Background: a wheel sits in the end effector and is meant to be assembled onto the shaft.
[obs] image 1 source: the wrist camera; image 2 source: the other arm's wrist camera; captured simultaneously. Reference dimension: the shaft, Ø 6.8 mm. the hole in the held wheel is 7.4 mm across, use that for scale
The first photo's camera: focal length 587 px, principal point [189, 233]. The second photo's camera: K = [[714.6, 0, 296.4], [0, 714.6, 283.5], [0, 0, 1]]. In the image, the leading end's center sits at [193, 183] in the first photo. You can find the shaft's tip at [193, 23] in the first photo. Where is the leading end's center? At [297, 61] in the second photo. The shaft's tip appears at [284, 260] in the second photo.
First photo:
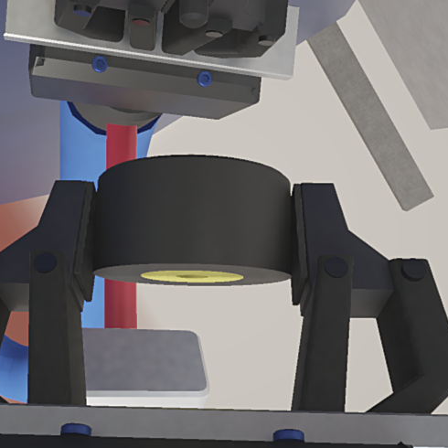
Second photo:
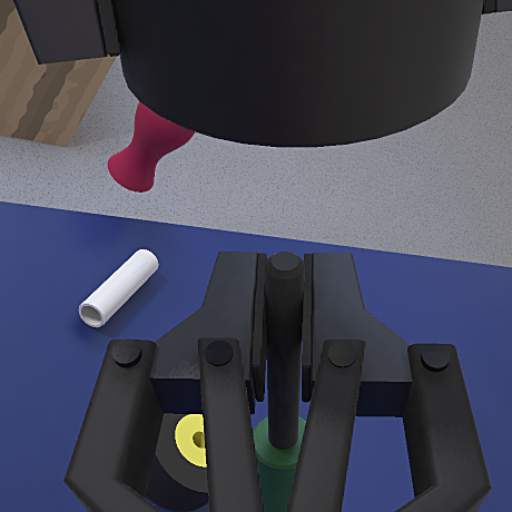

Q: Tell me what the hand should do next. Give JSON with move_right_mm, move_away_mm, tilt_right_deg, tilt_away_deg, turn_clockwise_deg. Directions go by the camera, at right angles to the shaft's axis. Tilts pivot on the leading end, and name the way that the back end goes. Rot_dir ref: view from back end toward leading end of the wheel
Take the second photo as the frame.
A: {"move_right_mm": -1.3, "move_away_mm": 1.6, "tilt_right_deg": 1, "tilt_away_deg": -4, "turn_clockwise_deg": 0}
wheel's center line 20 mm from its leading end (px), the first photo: [192, 268]
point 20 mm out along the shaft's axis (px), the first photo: [191, 105]
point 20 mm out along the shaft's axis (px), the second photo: [285, 165]
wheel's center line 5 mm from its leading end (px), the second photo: [297, 23]
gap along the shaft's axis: 37.9 mm
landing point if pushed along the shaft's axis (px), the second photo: [292, 267]
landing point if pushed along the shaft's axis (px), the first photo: [197, 27]
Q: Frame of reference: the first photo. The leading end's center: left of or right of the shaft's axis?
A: right
